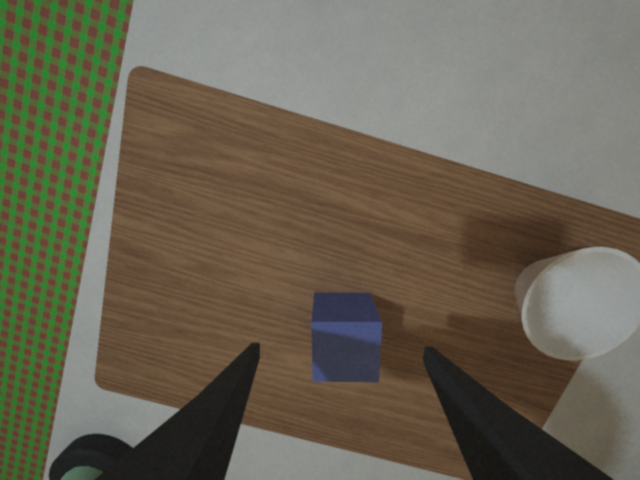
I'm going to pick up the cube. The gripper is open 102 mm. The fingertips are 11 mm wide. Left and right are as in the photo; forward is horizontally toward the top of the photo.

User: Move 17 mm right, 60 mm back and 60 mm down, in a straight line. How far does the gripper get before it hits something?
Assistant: All the way

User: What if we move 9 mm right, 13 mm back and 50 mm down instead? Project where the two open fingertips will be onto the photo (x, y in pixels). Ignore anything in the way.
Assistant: (286, 324) and (411, 327)

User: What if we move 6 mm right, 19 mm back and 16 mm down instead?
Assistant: (275, 359) and (421, 362)

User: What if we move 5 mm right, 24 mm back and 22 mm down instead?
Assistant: (275, 359) and (416, 362)

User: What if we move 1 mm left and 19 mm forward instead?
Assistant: (257, 321) and (425, 325)

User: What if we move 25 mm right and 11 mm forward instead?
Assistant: (300, 333) and (467, 337)

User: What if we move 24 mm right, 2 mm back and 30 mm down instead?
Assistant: (302, 326) and (441, 329)

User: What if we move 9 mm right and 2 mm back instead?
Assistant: (274, 352) and (438, 356)

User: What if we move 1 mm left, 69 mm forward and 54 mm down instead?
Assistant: (270, 225) and (403, 228)
